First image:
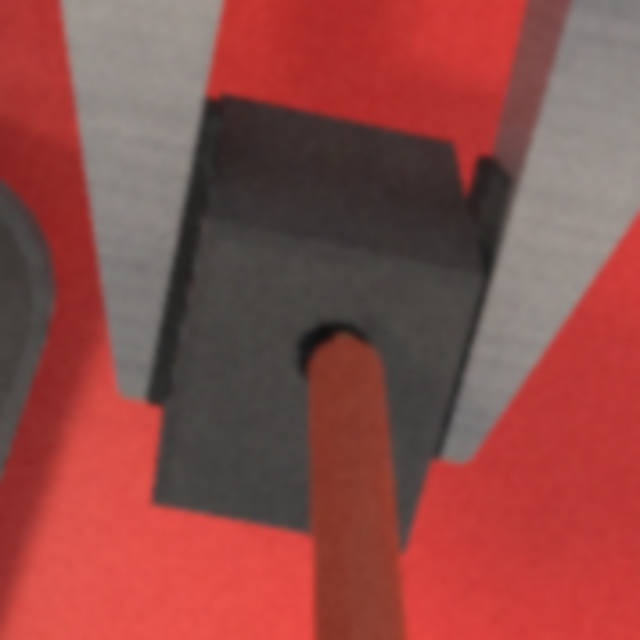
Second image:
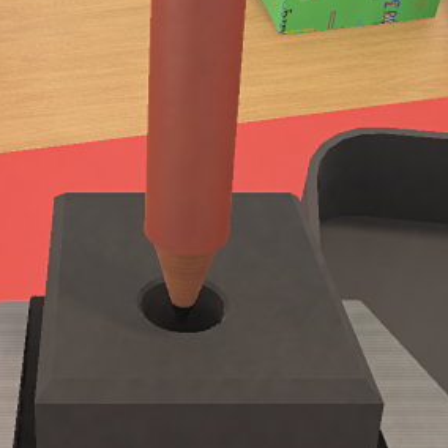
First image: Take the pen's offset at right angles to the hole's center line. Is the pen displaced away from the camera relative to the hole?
No
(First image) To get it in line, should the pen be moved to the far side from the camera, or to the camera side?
To the far side from the camera, 2.7 mm.
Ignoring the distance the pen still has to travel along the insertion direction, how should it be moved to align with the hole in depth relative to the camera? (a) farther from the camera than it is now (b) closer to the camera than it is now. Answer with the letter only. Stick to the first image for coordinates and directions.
a
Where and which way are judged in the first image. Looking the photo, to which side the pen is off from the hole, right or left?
Right
